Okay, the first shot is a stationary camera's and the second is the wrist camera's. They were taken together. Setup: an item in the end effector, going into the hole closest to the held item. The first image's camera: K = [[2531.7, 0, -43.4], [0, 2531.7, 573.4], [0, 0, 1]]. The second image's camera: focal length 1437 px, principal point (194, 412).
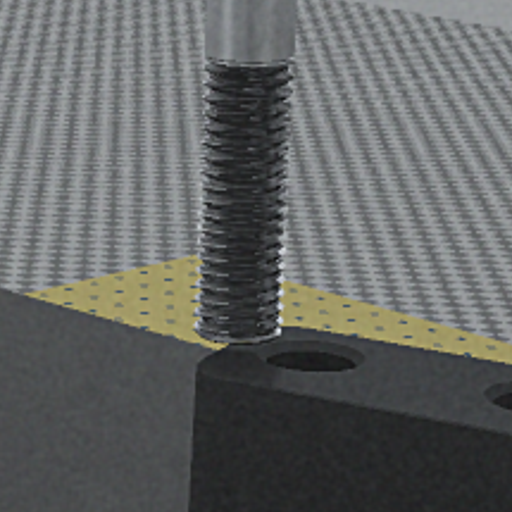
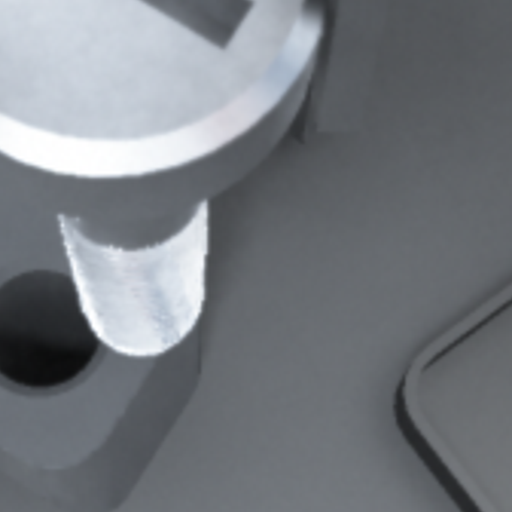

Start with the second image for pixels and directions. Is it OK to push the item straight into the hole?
Not yet. Move the item 17.4 mm left and 3.3 mm down in the image. Then slide it straight in.

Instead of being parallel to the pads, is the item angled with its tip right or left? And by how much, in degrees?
left, 1 degree
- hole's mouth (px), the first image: (311, 355)
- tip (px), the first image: (238, 333)
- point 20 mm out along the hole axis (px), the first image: (317, 270)
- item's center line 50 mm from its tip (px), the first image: (247, 111)
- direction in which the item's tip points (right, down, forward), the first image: [0.00, 0.93, 0.36]
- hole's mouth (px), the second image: (39, 325)
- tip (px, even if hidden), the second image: (141, 297)
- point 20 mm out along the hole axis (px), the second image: (25, 294)
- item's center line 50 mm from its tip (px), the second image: (132, 203)
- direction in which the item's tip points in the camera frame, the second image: [-0.01, 0.16, 0.99]
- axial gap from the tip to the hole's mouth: 5.9 mm
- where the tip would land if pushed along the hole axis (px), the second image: (143, 306)
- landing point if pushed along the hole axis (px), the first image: (236, 359)

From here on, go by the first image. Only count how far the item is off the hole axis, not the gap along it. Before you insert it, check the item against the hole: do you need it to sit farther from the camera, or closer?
Farther
